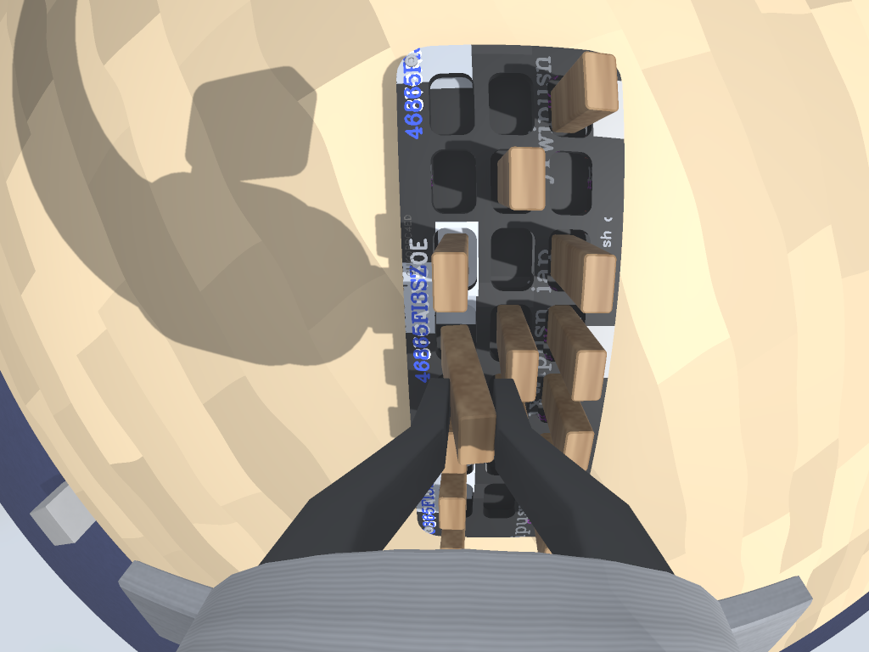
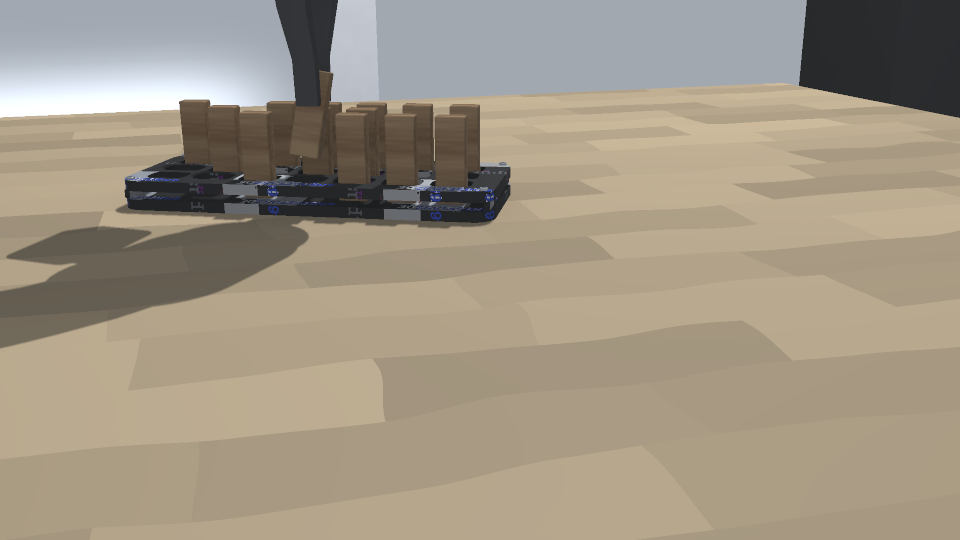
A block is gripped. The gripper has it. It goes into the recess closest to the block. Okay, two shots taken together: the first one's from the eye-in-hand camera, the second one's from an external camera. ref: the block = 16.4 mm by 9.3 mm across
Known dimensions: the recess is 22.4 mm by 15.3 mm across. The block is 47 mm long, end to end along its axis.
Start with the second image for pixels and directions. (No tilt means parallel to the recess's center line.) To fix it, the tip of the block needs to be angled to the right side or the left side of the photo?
It needs to be angled to the right side.
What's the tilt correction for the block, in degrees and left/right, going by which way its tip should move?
11° right
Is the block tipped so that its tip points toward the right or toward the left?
Its tip points toward the left.
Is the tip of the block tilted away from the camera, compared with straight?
No
